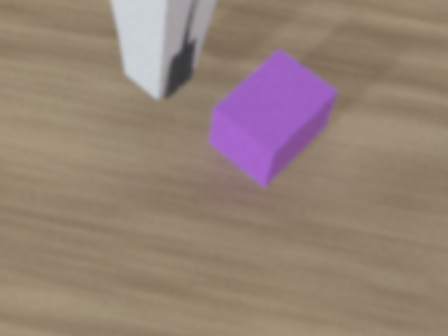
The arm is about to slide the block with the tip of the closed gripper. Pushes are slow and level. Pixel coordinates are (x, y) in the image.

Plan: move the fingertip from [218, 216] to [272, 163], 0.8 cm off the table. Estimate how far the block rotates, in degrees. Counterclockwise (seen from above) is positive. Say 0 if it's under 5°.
9
